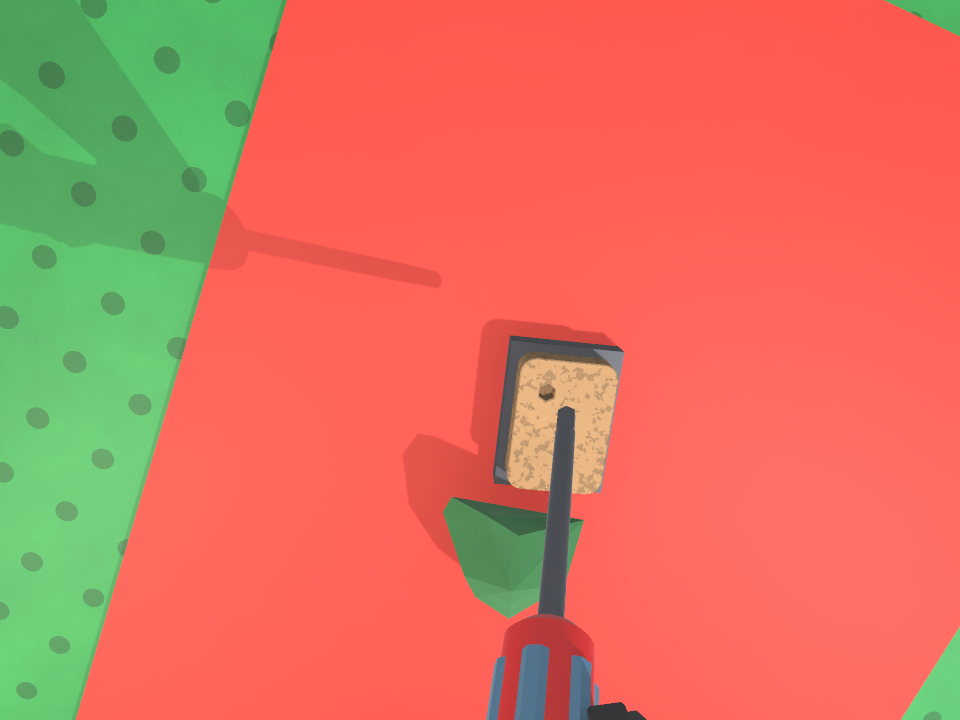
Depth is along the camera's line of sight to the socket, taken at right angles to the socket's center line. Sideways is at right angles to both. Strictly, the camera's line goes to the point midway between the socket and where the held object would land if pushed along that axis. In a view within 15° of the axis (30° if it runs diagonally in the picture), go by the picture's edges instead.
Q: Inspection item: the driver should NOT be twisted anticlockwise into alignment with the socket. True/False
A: True

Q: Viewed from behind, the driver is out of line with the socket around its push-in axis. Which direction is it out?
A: Counterclockwise

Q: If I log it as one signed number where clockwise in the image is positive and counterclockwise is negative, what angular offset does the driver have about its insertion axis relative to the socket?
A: -13°

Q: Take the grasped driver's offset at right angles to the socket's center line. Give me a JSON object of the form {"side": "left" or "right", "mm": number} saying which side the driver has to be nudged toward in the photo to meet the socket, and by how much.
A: {"side": "left", "mm": 3.2}

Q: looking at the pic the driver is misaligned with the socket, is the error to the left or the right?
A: to the right

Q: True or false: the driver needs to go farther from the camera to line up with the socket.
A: True

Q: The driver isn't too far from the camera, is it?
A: No, it isn't.

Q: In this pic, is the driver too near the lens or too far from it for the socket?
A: Too near

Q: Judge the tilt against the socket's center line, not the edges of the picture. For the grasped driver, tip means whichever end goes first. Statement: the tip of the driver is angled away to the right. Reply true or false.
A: true

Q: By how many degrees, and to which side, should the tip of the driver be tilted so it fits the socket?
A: 19° to the left

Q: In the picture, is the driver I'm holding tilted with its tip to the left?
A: No

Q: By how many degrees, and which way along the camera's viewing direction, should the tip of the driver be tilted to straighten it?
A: 14° away from the camera

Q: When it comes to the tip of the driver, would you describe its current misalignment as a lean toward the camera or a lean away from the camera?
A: Toward
